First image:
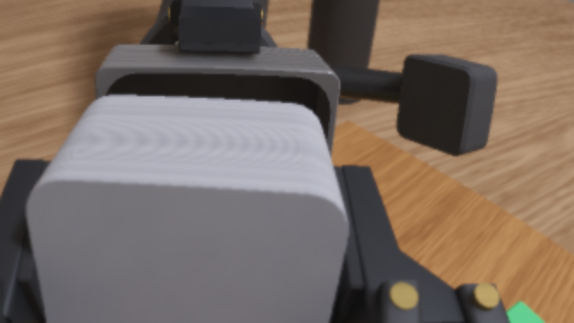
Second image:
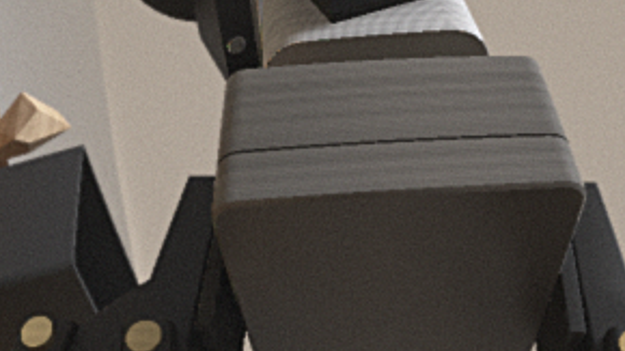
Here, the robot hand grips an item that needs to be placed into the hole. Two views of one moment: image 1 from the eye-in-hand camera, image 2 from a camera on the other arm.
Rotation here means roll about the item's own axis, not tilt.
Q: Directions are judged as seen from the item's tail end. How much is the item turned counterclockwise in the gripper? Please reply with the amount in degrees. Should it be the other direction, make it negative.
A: 0.1
